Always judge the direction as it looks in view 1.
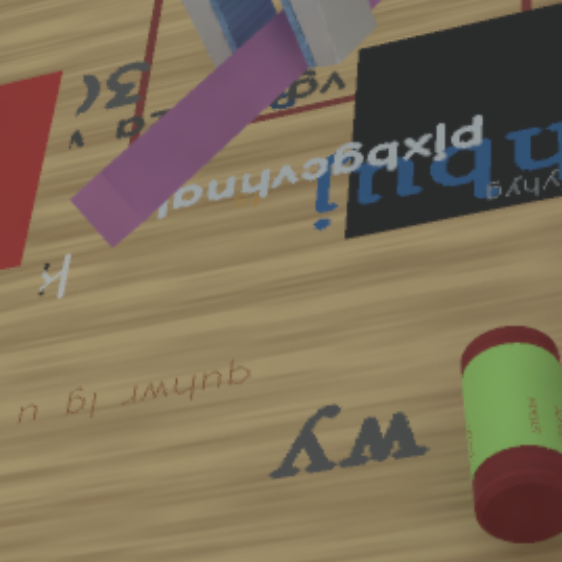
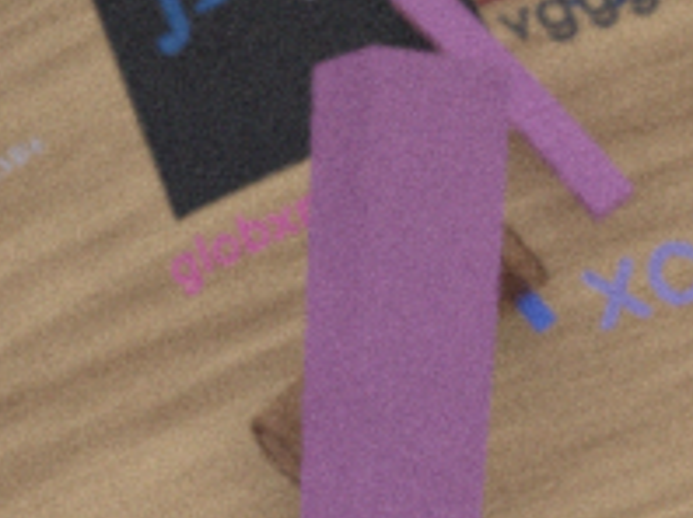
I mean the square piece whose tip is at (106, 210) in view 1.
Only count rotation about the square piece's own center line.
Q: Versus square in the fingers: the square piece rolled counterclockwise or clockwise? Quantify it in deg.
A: counterclockwise, 24°
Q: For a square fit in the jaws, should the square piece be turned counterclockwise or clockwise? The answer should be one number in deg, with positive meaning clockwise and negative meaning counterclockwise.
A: 24
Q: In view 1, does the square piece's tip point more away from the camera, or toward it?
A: toward
